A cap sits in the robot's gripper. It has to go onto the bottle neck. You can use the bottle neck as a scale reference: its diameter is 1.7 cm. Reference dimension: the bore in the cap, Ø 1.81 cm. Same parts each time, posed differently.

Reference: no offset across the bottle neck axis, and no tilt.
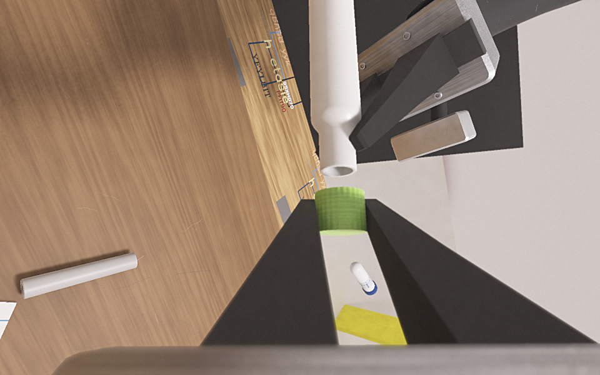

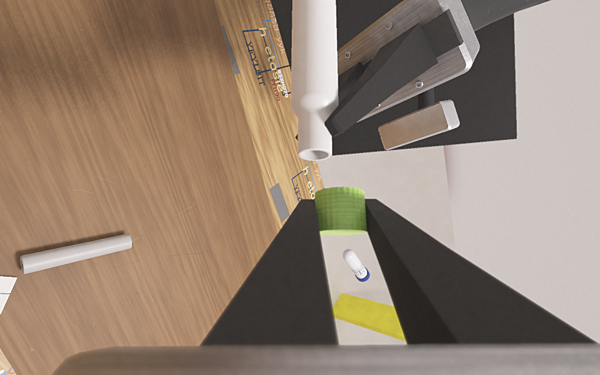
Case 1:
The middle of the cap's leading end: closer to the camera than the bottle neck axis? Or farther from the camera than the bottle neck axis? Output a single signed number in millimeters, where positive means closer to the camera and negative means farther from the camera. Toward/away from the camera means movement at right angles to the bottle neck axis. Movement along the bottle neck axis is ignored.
5.3
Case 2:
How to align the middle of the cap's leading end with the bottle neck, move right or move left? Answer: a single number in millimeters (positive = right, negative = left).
-11.2
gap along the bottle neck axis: 20.5 mm

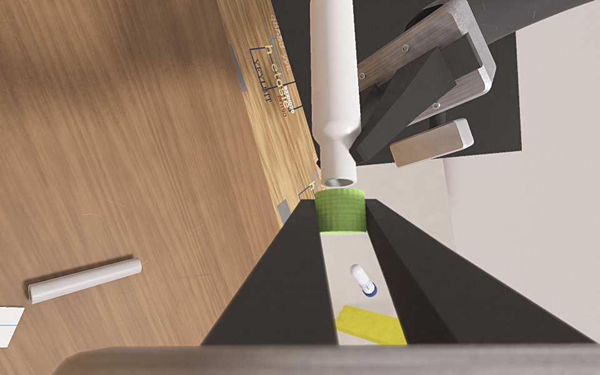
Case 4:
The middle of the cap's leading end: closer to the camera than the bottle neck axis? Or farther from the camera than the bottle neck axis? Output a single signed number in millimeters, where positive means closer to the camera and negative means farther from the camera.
5.9
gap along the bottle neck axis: 6.7 mm

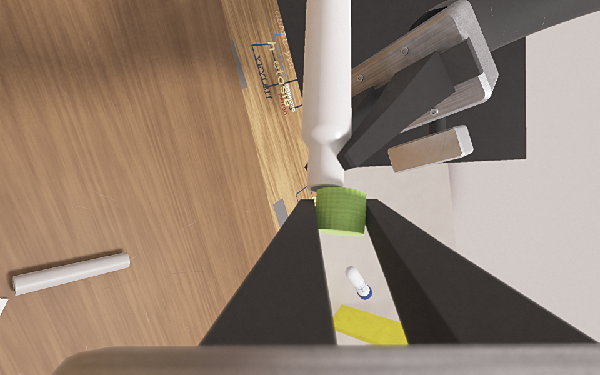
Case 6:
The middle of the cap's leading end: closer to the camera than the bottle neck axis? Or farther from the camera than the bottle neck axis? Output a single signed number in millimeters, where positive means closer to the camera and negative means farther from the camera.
1.5
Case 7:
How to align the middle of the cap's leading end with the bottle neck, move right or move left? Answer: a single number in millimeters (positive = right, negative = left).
-7.3
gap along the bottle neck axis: 2.3 mm

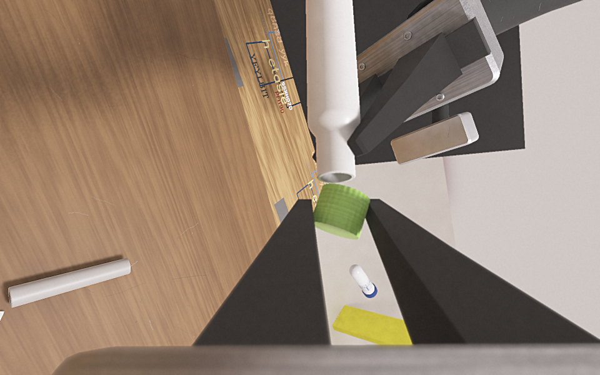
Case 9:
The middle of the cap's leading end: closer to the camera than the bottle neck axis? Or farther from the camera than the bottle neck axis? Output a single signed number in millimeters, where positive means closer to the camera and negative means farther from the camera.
-5.9
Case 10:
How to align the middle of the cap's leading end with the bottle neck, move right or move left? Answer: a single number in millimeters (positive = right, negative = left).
-4.0
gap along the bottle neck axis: 6.0 mm

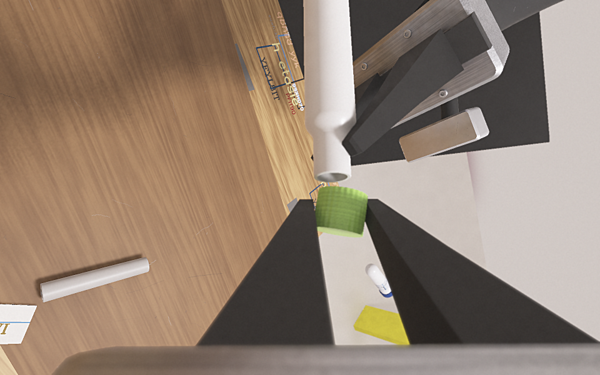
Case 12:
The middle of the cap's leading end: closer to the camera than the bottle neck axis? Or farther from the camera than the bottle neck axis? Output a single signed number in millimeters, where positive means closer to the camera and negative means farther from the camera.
-2.4
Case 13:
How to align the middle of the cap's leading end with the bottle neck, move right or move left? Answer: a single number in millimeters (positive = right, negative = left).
-4.5
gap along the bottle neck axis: 7.1 mm

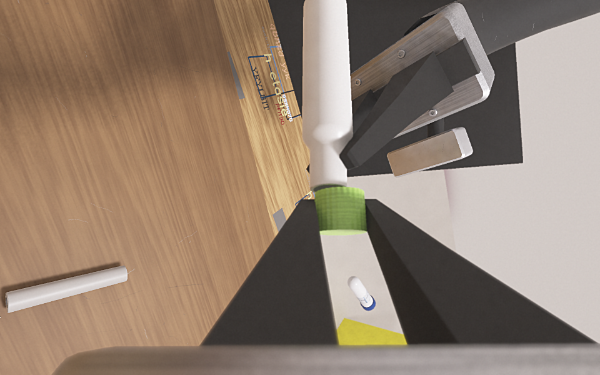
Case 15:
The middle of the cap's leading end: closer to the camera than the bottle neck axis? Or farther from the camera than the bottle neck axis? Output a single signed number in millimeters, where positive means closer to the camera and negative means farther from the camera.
-0.8
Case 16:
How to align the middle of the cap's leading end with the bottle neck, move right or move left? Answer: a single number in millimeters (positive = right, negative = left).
-4.8
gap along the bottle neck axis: 1.6 mm

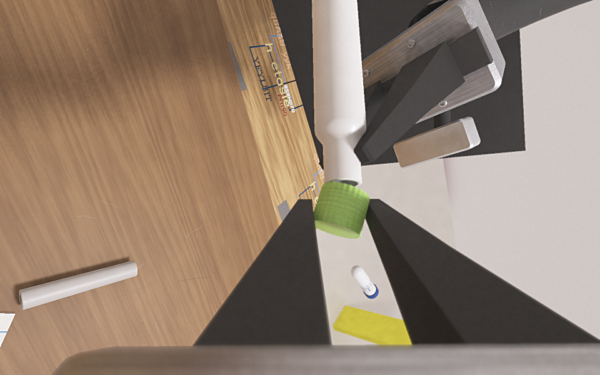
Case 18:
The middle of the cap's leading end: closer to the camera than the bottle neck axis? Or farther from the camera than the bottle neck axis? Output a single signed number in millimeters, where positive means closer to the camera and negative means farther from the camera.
-1.5
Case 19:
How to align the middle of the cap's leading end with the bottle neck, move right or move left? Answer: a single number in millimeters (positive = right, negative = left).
-1.0
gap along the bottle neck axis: 3.7 mm
